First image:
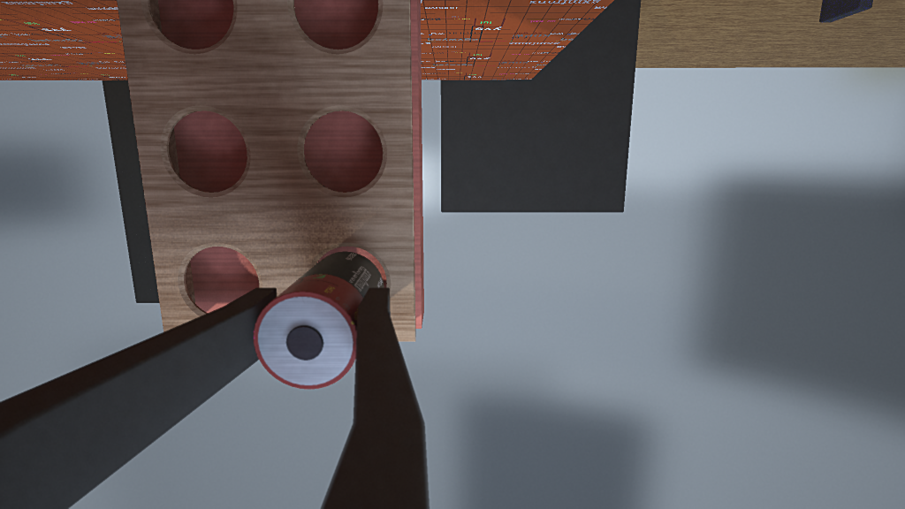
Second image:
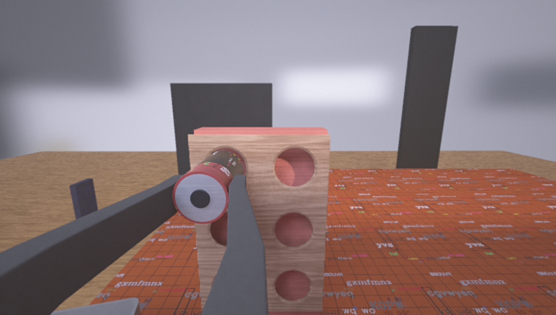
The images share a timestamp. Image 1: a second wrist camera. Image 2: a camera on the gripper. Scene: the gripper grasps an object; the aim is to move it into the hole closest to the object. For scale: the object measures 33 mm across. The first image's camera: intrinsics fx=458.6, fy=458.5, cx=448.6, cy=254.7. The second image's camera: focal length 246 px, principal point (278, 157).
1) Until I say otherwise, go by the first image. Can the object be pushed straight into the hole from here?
Yes. It's lined up and straight, so slide it straight in.
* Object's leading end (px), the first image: (347, 287)
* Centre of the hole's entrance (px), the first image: (348, 283)
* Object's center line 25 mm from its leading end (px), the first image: (333, 305)
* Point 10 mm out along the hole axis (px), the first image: (343, 290)
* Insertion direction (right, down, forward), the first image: [0.00, -0.21, 0.98]
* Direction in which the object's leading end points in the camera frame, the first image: [0.00, -0.21, 0.98]
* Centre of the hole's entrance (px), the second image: (225, 168)
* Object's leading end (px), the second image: (223, 170)
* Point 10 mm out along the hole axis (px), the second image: (223, 171)
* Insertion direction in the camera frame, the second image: [0.00, -0.22, 0.98]
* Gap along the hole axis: 6.0 mm
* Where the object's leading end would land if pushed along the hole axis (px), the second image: (225, 168)
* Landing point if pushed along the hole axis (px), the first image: (349, 283)
